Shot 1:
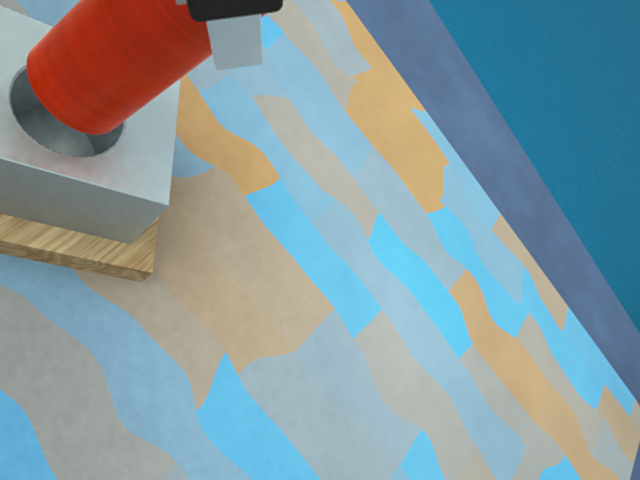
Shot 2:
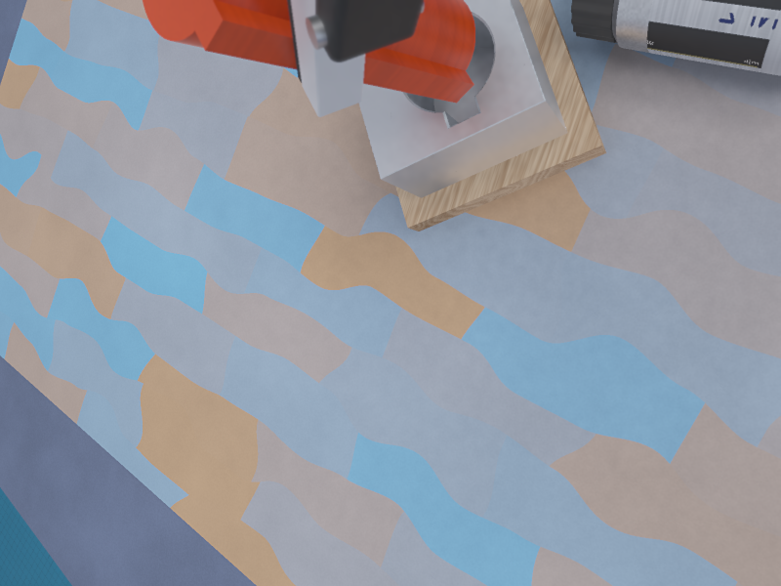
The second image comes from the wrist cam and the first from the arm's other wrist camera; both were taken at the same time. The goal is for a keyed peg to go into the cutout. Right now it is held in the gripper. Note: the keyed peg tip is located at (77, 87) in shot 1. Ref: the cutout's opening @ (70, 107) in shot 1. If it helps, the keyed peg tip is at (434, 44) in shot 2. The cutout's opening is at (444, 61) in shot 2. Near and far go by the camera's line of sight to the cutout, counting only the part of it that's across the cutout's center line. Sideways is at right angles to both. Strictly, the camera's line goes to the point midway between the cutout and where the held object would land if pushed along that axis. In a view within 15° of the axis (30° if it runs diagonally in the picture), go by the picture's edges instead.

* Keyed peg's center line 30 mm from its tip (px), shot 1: (149, 25)
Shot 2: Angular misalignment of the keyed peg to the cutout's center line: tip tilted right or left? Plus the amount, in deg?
Right, 17°
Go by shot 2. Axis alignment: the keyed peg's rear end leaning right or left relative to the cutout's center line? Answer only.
Left
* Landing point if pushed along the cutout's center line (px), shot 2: (447, 58)
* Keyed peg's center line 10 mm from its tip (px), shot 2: (412, 37)
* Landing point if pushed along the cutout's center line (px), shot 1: (66, 107)
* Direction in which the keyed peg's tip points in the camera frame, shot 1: [-0.78, 0.36, 0.51]
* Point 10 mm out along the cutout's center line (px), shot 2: (431, 47)
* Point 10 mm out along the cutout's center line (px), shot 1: (81, 87)
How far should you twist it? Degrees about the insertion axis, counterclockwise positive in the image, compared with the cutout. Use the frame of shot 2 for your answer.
-12
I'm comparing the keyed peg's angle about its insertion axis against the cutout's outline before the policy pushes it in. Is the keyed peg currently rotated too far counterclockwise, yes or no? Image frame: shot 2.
Yes.
